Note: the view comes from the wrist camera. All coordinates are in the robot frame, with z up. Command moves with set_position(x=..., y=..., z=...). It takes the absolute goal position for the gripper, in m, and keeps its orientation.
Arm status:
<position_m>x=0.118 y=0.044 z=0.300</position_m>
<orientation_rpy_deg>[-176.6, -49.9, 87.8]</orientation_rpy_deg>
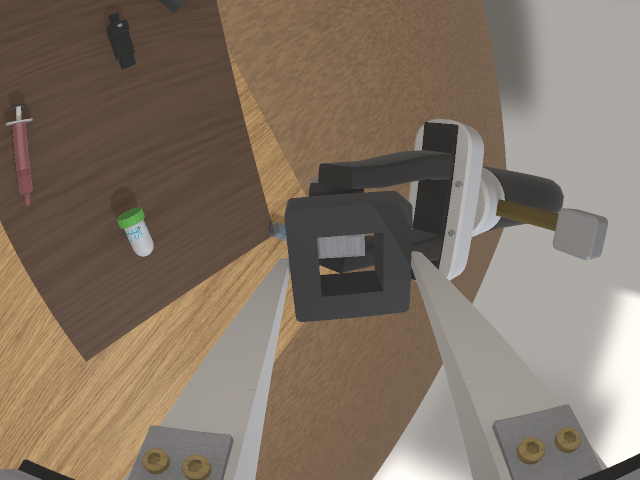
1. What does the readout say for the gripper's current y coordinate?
0.044
